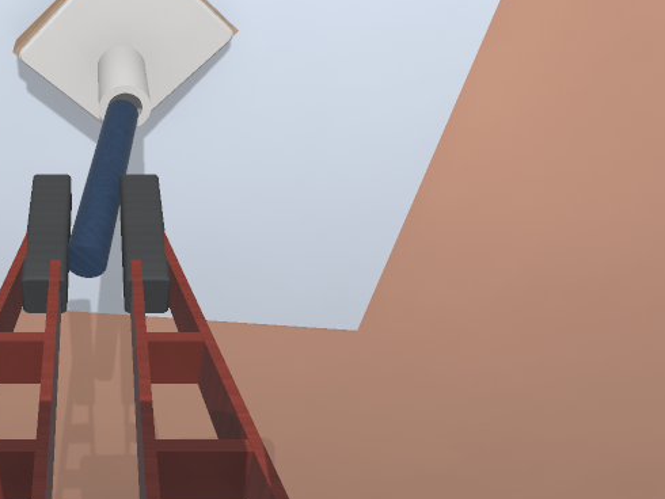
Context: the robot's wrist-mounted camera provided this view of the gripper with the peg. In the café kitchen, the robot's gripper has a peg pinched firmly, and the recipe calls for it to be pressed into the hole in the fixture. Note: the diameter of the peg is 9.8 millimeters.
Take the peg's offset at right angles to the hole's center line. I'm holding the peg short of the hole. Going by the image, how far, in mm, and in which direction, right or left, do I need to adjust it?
1.0 mm, right
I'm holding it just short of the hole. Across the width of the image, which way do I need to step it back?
To the right.
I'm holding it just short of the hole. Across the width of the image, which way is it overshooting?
To the left.
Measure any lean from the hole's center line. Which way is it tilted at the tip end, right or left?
right
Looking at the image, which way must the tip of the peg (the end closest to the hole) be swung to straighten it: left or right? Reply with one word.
left
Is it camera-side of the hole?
No.
